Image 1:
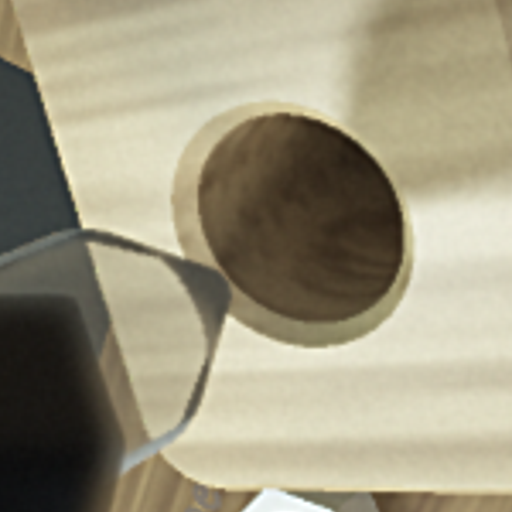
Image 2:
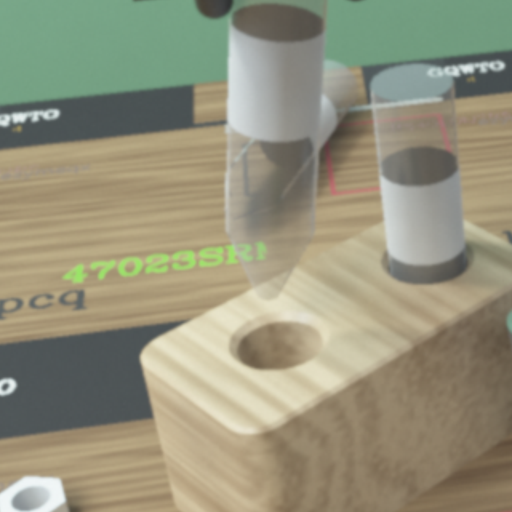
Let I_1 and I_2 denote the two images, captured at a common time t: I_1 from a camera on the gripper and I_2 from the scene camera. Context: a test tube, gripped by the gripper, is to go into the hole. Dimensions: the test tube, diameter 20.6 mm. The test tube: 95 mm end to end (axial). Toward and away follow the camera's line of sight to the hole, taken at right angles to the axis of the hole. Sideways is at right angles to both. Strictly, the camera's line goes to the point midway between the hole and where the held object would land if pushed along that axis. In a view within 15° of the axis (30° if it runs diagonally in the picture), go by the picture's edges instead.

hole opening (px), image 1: (287, 226)
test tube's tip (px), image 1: (205, 293)
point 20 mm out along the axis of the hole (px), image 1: (170, 308)
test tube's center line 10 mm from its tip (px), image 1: (148, 320)
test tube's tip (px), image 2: (267, 294)
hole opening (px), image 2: (279, 340)
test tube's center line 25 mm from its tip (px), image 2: (271, 206)
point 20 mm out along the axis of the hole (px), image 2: (268, 273)
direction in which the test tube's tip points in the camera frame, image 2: [-0.14, 0.82, 0.56]
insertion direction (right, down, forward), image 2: [0.03, 0.80, 0.59]
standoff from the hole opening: 14.2 mm
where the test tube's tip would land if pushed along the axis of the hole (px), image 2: (275, 341)
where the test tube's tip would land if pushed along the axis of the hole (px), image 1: (286, 236)
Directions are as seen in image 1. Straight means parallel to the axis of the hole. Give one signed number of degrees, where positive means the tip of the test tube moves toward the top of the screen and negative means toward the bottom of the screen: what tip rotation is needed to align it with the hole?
5
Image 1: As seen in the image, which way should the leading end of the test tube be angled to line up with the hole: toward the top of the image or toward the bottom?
top
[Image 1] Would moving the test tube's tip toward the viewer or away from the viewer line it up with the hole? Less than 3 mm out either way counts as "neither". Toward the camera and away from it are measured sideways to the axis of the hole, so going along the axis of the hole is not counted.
neither
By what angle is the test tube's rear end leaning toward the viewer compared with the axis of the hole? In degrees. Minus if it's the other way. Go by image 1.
8
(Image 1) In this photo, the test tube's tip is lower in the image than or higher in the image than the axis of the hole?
lower
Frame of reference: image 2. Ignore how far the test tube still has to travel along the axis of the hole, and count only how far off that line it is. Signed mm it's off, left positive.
0.9 mm
